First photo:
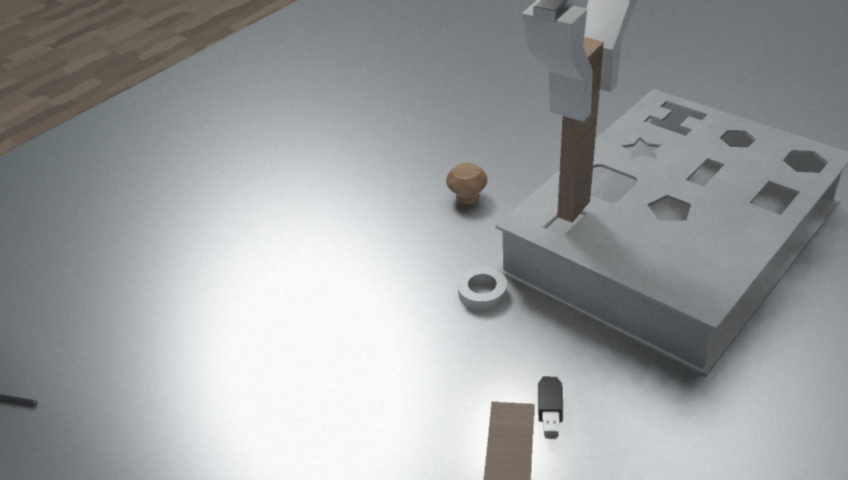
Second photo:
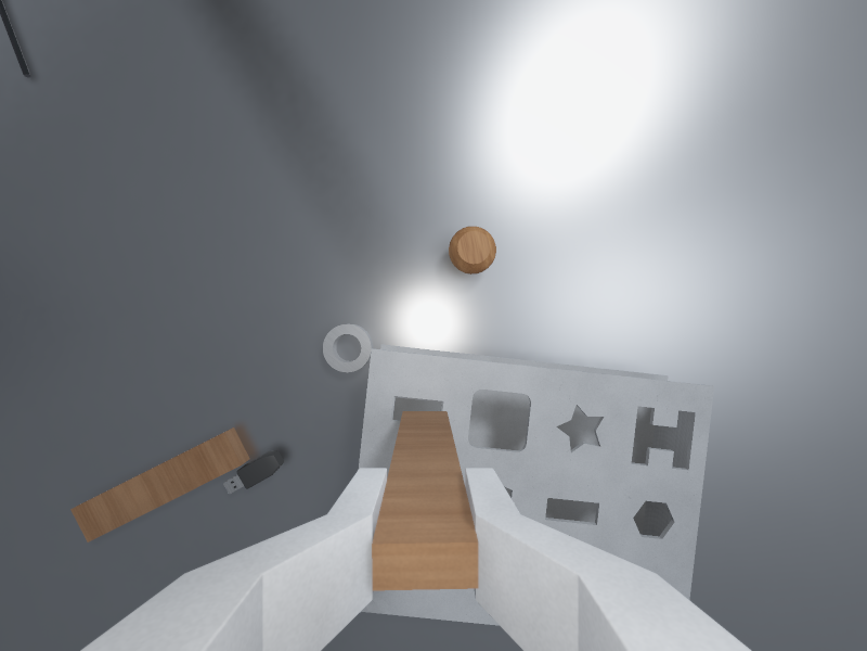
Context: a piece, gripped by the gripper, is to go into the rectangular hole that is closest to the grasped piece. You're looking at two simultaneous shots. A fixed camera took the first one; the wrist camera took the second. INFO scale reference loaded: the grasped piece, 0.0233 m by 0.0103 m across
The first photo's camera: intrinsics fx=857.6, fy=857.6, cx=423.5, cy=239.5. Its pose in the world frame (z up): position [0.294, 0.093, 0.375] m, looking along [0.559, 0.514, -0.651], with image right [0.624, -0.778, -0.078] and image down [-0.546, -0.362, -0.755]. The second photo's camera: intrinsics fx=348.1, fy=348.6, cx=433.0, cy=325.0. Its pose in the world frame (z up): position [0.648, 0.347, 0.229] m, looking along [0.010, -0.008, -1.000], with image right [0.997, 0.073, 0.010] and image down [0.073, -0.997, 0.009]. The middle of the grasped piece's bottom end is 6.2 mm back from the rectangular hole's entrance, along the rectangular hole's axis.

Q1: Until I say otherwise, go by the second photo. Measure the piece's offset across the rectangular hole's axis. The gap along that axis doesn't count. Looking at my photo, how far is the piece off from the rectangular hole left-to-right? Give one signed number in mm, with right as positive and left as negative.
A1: +4.3 mm
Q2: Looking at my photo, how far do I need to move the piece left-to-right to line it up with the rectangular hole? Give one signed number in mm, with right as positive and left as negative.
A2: -4.3 mm
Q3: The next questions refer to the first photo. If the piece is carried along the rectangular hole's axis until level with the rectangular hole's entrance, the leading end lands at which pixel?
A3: [573, 217]
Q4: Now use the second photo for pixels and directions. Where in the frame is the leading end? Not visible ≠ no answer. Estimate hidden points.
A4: [424, 421]
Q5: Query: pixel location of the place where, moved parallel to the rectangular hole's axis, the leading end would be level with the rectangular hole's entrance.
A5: [425, 417]
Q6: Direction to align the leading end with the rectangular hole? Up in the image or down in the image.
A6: up
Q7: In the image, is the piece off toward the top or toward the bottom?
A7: Bottom
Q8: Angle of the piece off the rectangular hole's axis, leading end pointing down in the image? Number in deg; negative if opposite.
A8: -0.8
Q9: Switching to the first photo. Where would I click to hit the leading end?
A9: [573, 209]
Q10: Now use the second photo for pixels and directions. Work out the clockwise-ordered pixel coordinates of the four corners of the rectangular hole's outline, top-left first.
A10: [394, 397], [441, 402], [439, 425], [392, 420]
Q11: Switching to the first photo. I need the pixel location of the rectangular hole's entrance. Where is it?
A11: [565, 219]
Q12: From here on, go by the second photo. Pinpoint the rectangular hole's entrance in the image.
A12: [417, 411]
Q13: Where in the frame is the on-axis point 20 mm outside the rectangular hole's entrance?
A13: [415, 422]
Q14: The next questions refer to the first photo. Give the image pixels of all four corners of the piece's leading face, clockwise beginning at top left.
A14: [574, 196], [590, 201], [572, 222], [556, 217]
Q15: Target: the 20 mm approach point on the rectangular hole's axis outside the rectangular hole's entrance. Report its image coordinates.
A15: [566, 193]
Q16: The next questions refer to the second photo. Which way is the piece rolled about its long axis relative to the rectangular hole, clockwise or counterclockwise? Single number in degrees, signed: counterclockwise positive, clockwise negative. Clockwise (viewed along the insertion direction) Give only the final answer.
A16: 6.3
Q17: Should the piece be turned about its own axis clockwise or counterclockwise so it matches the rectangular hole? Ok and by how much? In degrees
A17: clockwise, 6.3°
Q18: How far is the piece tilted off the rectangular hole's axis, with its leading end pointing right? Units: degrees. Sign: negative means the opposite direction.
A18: -0.9
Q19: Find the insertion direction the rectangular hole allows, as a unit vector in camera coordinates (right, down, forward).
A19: [-0.01, -0.01, 1.00]
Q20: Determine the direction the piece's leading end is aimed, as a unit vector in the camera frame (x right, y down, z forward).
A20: [-0.03, -0.02, 1.00]
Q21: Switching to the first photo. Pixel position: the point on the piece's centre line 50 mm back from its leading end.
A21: [578, 140]
